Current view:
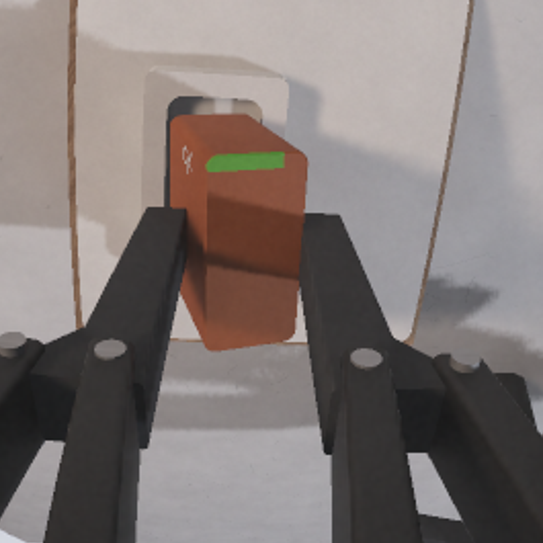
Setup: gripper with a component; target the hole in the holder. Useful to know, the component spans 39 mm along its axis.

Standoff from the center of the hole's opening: 4.6 mm
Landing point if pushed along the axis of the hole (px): [209, 192]
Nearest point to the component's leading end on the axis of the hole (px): [210, 192]
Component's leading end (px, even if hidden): [209, 198]
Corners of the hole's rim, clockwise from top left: [167, 94], [264, 100], [250, 269], [162, 265]
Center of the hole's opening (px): [210, 186]
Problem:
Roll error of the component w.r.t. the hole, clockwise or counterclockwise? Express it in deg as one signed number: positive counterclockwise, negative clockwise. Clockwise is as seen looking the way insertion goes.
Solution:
2
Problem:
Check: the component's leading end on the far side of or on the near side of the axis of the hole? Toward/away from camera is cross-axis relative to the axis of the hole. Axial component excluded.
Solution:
Far side
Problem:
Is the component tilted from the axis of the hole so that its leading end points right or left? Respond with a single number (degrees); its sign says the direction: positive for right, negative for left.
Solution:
-15
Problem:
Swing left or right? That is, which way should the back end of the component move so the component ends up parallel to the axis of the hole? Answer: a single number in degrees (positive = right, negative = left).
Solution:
-15
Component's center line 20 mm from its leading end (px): [230, 225]
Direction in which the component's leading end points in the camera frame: [-0.35, -0.33, 0.88]
